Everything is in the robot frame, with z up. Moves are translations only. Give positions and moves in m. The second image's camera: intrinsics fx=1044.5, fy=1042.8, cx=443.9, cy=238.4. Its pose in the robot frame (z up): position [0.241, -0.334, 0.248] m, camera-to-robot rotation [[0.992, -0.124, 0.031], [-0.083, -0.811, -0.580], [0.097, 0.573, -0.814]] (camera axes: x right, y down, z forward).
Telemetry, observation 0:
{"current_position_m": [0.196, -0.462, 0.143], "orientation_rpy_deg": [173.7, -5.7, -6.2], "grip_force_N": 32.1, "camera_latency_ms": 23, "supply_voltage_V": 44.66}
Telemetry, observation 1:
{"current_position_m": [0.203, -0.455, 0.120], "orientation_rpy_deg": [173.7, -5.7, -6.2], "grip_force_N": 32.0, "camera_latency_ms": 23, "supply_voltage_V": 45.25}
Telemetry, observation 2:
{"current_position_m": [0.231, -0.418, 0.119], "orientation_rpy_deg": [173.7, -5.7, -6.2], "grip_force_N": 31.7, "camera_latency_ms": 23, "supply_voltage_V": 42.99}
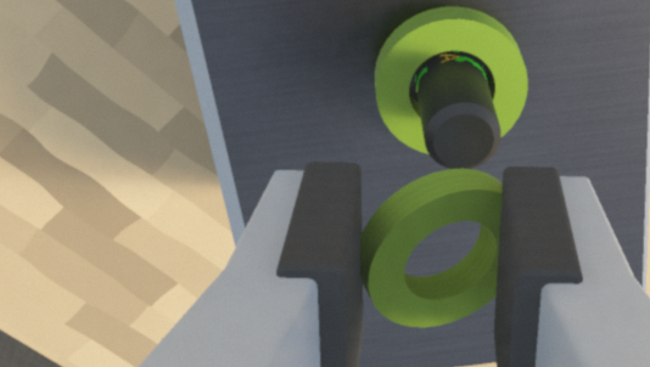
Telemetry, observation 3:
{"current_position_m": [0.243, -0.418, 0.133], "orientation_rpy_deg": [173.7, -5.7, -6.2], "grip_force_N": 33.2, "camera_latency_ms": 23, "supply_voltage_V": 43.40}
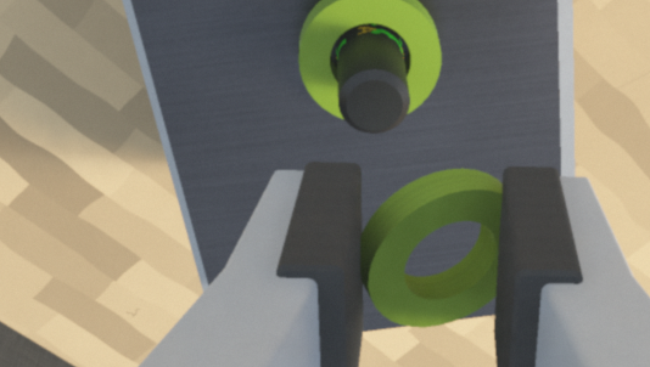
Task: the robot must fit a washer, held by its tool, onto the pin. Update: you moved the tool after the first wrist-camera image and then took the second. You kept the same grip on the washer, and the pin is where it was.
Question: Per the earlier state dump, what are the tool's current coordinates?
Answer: [0.243, -0.418, 0.133]

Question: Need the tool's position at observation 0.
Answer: [0.196, -0.462, 0.143]

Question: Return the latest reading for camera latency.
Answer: 23 ms

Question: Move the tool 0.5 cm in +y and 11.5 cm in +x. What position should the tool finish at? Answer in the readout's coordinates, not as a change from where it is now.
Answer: [0.358, -0.413, 0.133]
